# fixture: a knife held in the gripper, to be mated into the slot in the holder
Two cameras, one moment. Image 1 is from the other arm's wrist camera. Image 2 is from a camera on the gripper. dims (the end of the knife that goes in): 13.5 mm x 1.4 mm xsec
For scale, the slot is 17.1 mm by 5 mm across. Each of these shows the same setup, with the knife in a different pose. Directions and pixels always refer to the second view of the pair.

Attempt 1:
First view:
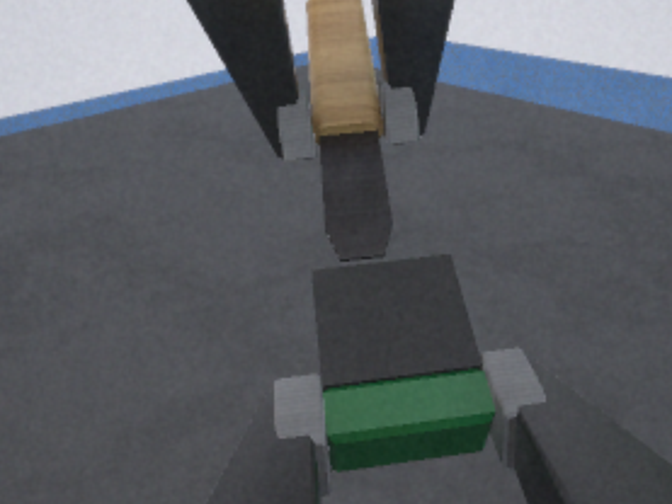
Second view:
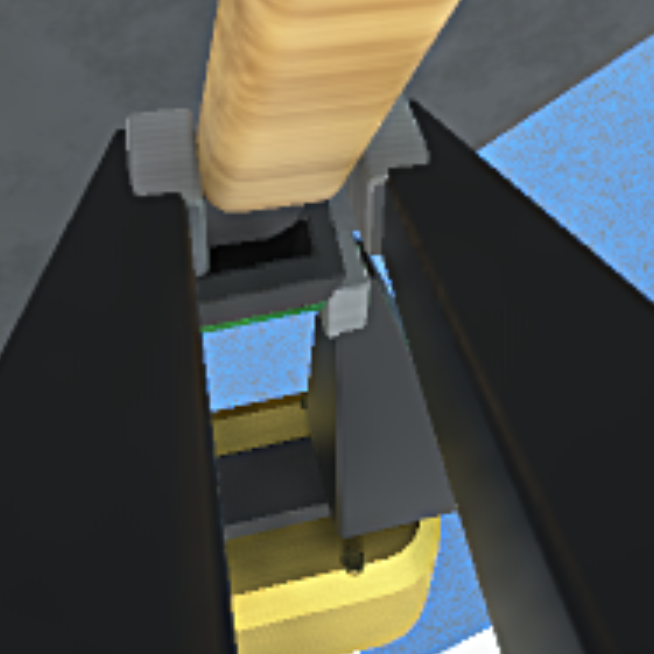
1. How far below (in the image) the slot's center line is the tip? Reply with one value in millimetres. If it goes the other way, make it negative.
0.5
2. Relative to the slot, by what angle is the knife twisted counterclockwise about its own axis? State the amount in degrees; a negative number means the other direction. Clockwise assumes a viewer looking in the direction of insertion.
-2
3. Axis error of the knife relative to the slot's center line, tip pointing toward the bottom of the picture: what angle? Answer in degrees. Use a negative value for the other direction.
1
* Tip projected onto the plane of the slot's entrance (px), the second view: x=236, y=249

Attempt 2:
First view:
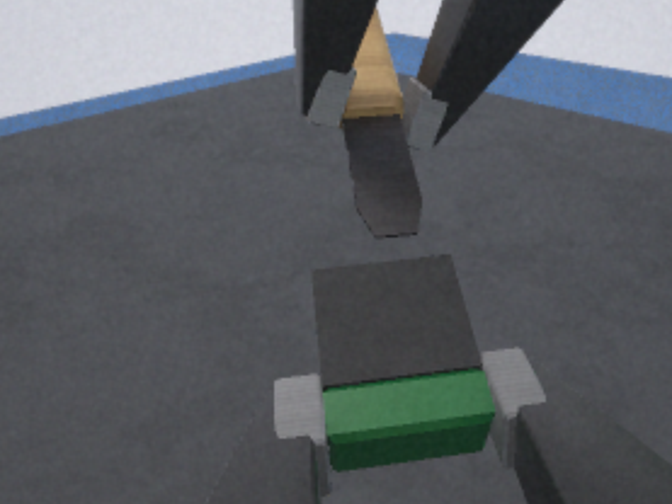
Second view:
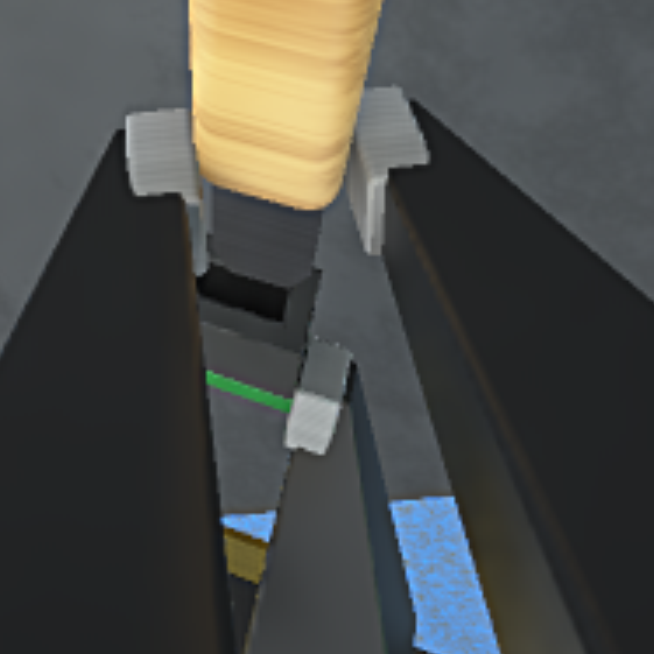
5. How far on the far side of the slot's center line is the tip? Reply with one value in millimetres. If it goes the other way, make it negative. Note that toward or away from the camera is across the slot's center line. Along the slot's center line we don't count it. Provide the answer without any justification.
-2.0
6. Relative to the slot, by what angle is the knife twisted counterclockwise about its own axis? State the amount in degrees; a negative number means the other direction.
2
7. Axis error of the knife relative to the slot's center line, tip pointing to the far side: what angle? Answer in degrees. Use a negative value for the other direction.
0
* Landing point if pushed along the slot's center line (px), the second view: x=257, y=301

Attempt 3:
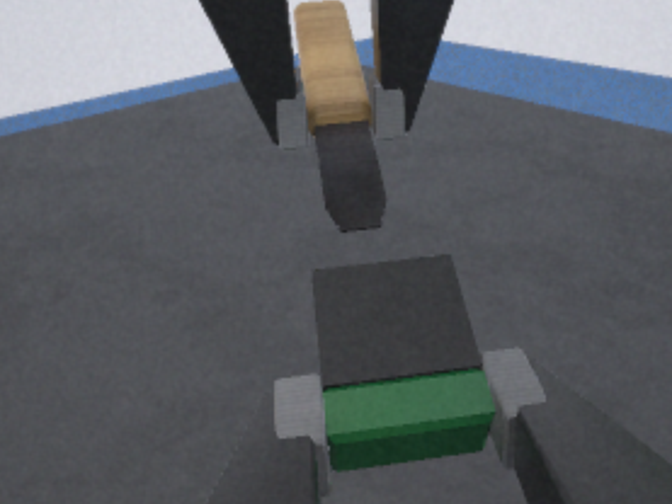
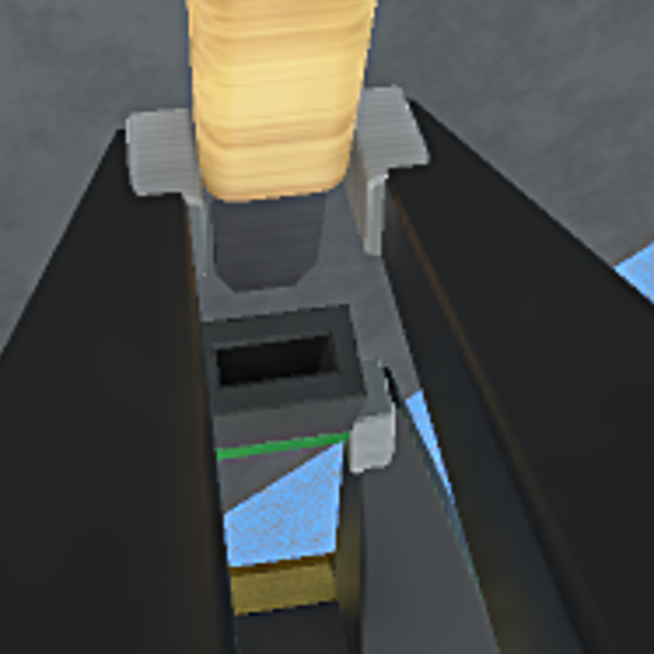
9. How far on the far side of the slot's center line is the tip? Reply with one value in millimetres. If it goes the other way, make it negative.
4.2
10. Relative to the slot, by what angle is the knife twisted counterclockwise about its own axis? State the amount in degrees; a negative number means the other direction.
0
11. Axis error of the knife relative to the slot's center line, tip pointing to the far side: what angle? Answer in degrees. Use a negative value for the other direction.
-3
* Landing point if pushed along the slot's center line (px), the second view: x=260, y=325

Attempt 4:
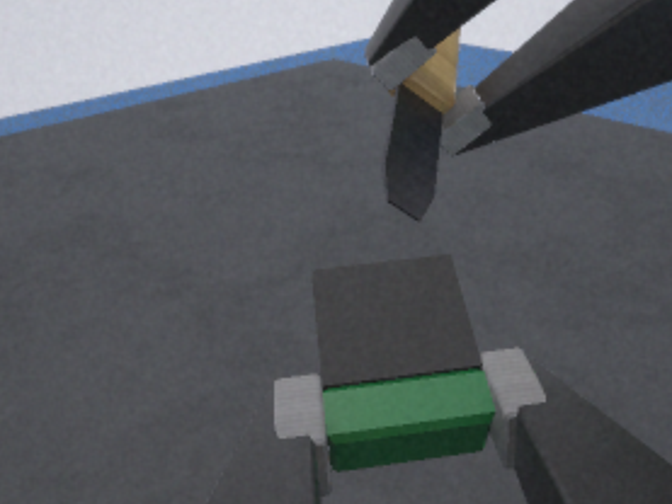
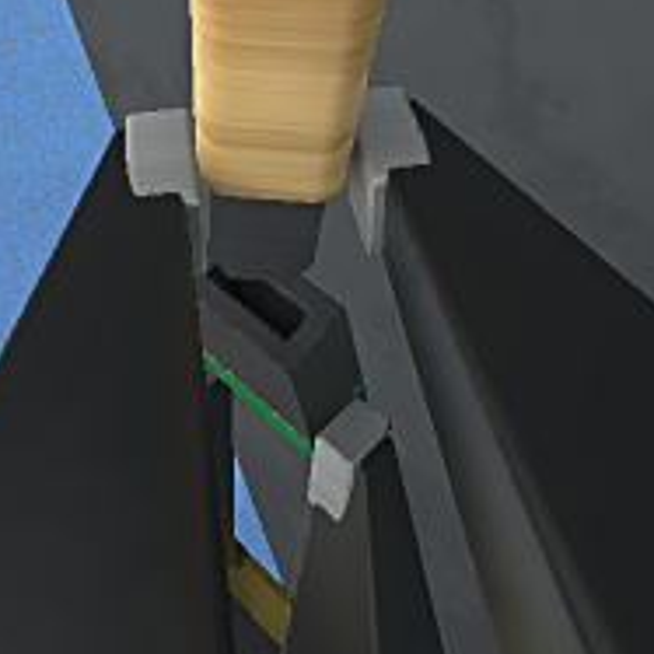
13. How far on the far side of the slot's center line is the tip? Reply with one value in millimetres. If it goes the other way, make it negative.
-7.1
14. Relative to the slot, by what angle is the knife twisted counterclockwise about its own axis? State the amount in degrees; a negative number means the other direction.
38
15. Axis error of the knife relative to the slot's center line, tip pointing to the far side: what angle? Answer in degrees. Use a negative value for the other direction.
14
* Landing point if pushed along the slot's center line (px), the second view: x=277, y=330
